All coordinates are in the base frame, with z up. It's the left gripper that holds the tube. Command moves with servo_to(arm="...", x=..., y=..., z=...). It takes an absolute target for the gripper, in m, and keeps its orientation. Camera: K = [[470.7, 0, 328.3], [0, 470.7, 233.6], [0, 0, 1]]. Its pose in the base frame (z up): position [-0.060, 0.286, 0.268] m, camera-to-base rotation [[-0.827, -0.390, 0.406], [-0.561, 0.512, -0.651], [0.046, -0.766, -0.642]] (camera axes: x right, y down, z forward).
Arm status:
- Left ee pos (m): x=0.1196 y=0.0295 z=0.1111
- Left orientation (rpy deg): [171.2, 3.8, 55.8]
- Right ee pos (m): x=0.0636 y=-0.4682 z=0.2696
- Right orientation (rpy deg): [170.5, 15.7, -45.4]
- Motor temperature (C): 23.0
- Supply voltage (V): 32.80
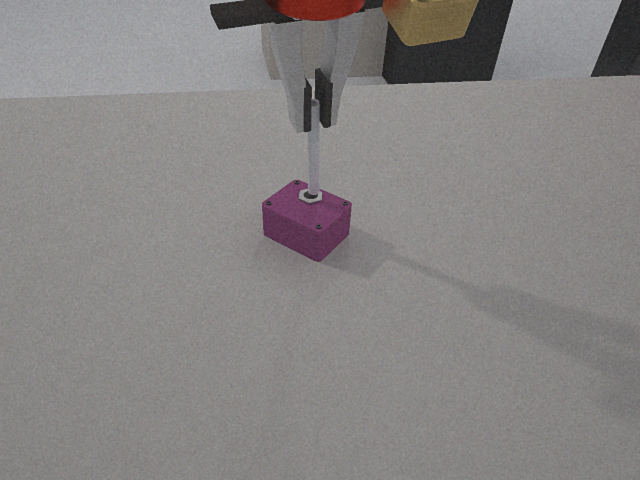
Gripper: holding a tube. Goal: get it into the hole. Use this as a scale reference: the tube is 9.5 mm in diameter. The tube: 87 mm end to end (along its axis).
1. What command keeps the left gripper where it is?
servo_to(arm="left", x=0.1196, y=0.0295, z=0.1111)
